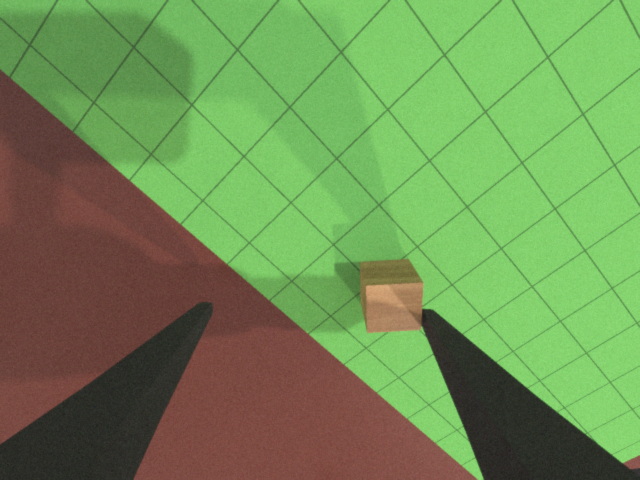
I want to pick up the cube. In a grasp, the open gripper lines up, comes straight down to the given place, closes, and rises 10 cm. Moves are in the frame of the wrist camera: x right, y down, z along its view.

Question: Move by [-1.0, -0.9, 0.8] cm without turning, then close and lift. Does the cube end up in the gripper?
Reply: No.

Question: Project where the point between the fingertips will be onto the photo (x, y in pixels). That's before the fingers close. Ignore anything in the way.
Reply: [292, 283]

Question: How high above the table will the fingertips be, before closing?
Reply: 0.3 cm
